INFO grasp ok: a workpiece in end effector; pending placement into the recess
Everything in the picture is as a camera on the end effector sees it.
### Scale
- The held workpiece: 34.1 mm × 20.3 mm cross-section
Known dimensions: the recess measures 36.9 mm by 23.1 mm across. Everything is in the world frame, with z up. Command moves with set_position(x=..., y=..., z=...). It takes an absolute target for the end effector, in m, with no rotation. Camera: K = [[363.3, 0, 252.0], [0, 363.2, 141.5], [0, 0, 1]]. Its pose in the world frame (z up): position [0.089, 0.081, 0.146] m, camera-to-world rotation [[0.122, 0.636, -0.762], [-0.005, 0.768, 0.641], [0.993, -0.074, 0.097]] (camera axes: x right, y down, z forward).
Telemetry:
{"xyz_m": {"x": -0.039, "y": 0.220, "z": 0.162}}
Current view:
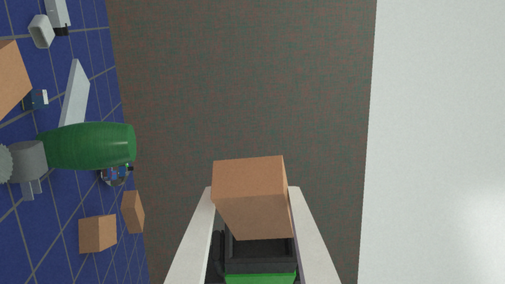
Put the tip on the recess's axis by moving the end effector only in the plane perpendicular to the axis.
set_position(x=-0.039, y=0.220, z=0.160)
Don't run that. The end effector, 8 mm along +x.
set_position(x=-0.031, y=0.220, z=0.162)
